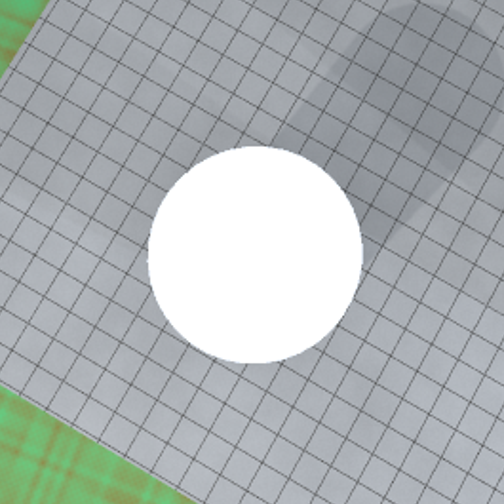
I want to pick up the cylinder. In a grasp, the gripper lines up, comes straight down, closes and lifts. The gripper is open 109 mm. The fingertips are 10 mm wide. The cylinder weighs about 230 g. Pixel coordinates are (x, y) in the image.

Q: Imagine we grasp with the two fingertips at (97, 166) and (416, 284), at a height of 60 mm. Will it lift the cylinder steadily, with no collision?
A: Yes.
